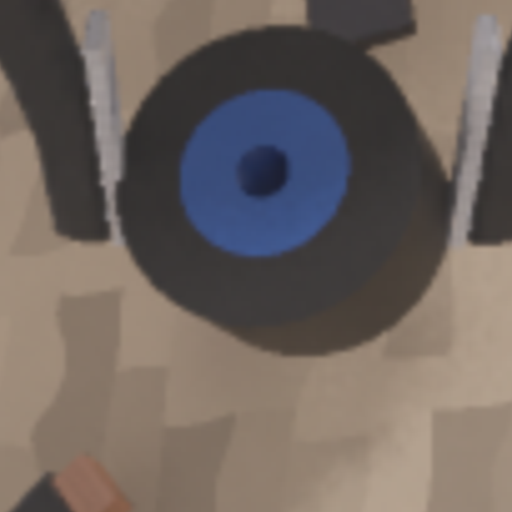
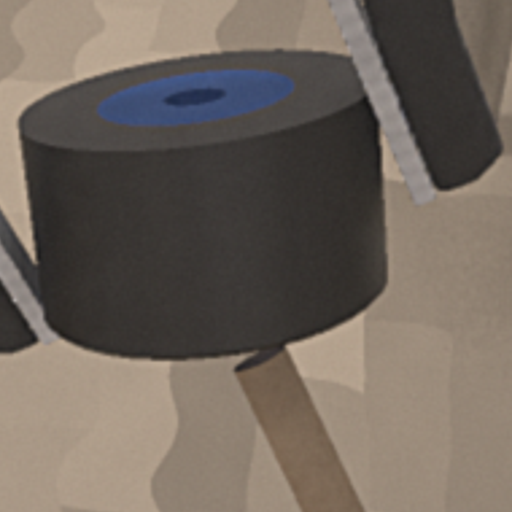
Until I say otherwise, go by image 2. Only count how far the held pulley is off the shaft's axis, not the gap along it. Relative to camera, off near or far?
Far

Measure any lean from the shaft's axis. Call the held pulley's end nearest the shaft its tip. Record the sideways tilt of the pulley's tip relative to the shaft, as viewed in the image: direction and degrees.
Left, 19.1°

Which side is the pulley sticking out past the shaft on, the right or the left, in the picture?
left

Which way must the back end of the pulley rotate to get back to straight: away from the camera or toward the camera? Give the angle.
Away from the camera, 10.0°
